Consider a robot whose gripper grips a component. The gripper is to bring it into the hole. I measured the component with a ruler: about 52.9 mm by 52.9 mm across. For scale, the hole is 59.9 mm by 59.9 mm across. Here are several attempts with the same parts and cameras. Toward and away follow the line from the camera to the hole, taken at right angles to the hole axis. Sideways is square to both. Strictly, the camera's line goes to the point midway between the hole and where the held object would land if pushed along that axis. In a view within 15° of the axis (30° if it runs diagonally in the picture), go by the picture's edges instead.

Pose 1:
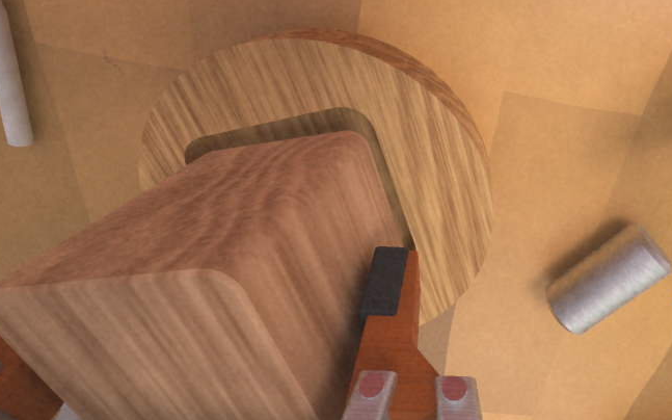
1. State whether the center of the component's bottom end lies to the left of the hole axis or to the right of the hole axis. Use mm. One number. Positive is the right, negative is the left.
2.7
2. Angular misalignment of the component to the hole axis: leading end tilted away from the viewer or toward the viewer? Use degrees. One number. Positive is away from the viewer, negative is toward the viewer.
-5
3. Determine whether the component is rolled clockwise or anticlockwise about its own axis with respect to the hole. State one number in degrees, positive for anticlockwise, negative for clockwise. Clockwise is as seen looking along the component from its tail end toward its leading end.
-1
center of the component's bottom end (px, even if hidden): (312, 218)

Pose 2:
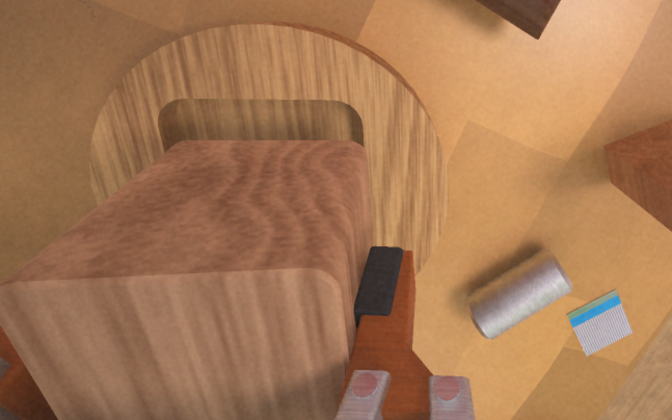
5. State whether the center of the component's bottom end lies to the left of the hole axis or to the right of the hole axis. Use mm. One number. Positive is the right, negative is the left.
7.1
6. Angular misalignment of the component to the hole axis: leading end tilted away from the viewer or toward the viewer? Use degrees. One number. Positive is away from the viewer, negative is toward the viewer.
-6
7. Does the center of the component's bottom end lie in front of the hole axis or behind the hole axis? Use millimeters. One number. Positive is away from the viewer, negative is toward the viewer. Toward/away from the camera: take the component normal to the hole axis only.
0.8
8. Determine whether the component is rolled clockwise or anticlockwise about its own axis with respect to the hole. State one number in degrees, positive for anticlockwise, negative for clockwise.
0
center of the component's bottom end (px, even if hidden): (284, 218)

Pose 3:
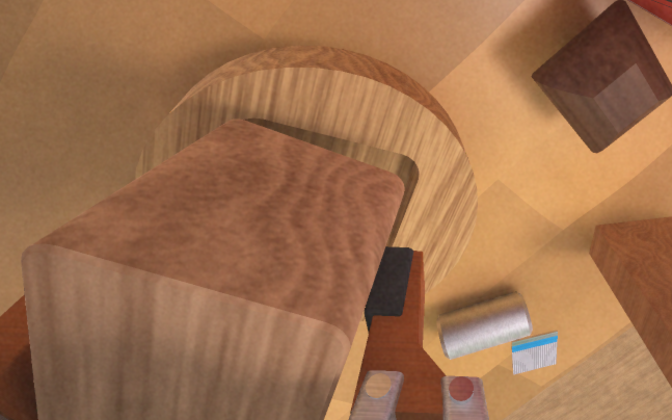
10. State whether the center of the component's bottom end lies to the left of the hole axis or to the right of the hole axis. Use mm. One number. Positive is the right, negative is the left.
-3.7
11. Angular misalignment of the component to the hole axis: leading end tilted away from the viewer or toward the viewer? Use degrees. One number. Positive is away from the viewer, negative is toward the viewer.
2
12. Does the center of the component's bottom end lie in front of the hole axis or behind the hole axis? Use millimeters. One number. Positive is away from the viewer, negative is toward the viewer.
-6.6
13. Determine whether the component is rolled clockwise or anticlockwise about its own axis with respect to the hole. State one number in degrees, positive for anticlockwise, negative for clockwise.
0
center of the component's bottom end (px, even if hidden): (303, 218)

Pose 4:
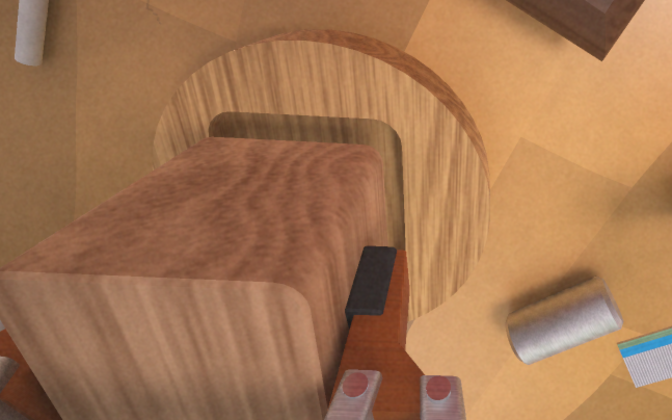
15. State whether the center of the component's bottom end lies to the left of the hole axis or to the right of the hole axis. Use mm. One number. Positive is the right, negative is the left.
0.0
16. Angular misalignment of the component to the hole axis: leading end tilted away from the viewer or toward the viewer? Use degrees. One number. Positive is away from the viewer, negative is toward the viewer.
0
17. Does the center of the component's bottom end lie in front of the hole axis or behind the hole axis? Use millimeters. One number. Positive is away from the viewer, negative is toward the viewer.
0.0
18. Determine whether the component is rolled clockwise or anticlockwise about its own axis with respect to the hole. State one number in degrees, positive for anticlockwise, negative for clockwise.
0
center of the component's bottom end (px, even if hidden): (302, 218)
